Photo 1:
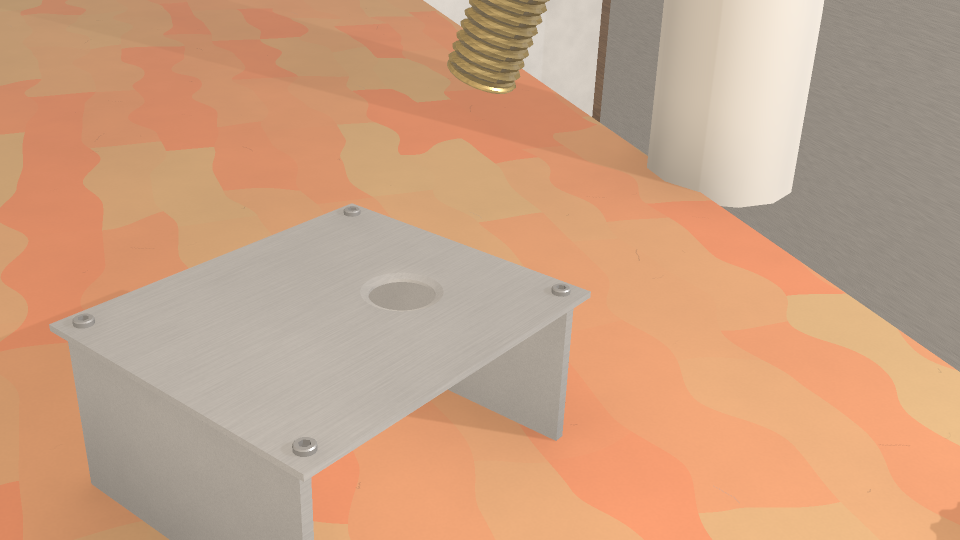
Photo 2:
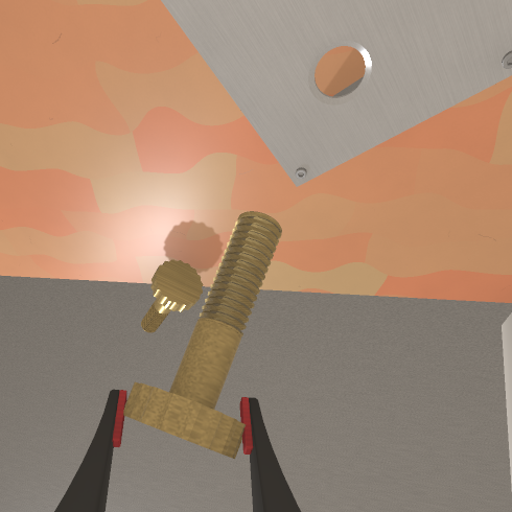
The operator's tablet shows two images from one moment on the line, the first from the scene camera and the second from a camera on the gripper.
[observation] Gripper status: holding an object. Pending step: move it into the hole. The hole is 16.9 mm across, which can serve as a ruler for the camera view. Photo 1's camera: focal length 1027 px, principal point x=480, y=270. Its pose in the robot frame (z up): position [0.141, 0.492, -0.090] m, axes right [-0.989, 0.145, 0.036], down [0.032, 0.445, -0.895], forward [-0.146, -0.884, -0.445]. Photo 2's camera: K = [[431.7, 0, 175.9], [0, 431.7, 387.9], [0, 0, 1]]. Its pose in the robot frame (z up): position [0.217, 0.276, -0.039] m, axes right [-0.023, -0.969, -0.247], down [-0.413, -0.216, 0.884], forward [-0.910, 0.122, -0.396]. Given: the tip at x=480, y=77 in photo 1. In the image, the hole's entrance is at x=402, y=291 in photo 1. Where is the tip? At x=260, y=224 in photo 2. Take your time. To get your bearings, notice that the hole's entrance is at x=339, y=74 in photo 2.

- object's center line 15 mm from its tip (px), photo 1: x=504, y=12
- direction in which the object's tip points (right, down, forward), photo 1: [-0.34, 0.79, 0.50]
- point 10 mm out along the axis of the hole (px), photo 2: x=336, y=92
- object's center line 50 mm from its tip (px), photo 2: x=206, y=362
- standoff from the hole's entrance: 59.3 mm
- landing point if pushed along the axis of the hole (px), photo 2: x=286, y=112
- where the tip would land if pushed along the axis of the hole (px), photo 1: x=471, y=318
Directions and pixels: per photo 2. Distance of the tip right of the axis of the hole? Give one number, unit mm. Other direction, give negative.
-16.2
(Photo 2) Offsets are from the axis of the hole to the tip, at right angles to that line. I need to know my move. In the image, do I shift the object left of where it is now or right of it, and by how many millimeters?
Right of it, 16.2 mm
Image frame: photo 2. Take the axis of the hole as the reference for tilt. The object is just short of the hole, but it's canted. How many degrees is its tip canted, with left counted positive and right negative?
-9°
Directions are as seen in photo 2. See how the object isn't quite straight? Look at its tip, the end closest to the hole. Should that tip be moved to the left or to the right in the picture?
Left
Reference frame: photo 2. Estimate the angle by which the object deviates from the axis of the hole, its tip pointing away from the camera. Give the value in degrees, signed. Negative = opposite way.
-16
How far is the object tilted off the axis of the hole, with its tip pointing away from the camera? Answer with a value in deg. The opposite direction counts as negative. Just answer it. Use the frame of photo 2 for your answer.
-16
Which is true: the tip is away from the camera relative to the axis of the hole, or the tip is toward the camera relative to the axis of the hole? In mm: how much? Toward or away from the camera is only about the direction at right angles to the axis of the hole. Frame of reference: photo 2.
away, 14.6 mm
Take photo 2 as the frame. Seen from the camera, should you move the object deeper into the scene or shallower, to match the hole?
Shallower
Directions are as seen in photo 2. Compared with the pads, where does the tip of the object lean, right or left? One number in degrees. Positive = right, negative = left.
+18
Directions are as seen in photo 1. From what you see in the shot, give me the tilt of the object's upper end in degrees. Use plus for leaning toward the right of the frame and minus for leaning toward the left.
18°
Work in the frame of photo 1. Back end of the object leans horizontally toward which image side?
Right
